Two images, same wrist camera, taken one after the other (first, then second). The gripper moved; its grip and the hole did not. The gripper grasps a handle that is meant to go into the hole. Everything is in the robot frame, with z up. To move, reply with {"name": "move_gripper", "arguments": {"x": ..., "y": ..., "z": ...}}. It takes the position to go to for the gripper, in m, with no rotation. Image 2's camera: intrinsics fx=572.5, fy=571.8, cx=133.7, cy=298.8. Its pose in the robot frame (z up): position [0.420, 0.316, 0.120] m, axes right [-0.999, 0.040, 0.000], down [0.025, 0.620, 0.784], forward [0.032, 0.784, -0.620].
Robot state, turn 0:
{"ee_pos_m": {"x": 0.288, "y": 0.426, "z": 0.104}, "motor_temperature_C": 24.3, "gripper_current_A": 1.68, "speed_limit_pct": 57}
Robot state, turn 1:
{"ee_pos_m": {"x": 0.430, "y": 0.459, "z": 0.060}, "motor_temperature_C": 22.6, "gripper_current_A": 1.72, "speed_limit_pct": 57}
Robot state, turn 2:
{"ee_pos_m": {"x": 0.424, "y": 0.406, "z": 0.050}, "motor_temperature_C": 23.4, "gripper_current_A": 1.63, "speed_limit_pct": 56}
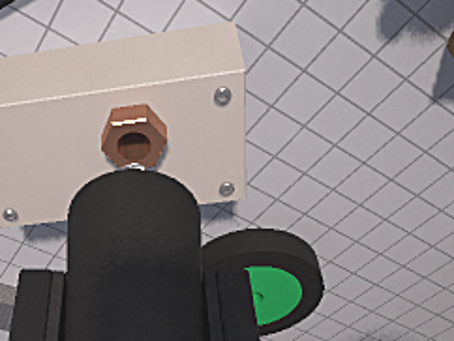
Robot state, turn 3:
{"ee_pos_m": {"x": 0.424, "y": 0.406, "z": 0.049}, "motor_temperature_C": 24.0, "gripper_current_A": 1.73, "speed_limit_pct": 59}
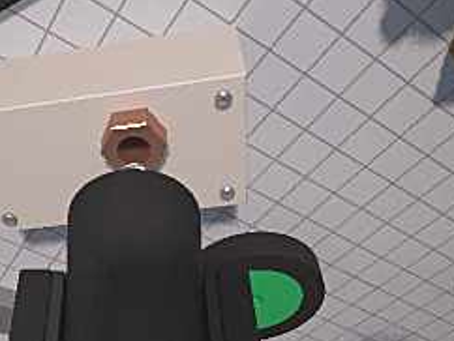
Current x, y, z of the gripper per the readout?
{"x": 0.424, "y": 0.406, "z": 0.049}
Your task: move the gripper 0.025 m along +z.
{"name": "move_gripper", "arguments": {"x": 0.424, "y": 0.406, "z": 0.074}}
